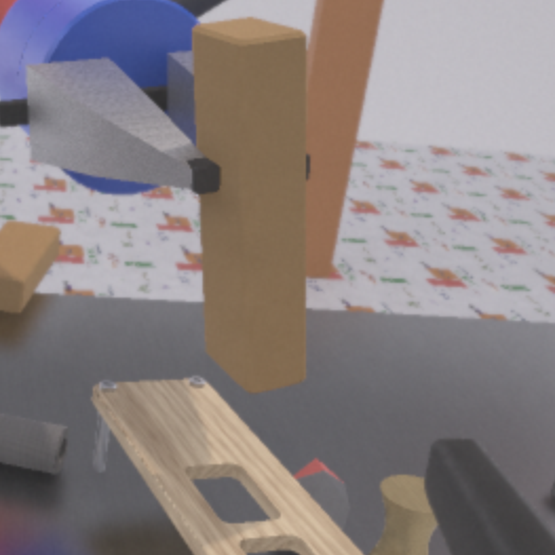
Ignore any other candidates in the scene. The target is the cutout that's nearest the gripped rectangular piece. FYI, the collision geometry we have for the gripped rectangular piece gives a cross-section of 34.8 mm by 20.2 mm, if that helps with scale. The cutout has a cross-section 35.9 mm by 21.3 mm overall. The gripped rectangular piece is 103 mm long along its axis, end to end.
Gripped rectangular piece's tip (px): x=254, y=367
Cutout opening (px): x=231, y=491
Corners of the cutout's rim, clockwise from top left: x=180, y=466, x=238, y=462, x=285, y=518, x=223, y=524
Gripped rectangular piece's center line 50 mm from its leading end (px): x=250, y=214
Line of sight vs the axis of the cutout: 60.3°
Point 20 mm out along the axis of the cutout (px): x=240, y=437
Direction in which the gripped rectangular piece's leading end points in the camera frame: [0.08, 0.89, 0.45]
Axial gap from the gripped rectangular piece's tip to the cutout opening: 42 mm
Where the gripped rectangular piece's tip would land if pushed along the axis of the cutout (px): x=234, y=482
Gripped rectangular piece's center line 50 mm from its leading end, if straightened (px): x=280, y=212
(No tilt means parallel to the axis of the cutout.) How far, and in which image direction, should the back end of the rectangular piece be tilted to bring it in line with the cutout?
9.7° to the right
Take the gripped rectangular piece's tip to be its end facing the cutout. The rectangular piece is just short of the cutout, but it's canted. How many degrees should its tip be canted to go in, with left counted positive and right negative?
+9.7°
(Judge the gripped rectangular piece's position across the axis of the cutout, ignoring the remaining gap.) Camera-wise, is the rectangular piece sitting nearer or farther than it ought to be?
farther
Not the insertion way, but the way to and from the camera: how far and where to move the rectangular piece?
6 mm closer to the camera
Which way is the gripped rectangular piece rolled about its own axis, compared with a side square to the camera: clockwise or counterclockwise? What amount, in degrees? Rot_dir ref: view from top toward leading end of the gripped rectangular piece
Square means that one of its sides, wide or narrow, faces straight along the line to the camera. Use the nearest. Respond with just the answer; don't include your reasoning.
Counterclockwise, 25.1°
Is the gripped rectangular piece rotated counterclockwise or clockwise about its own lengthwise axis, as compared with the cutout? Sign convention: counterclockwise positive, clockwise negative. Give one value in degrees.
0.6
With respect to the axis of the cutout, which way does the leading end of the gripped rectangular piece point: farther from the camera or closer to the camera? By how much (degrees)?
Farther, 4.3°
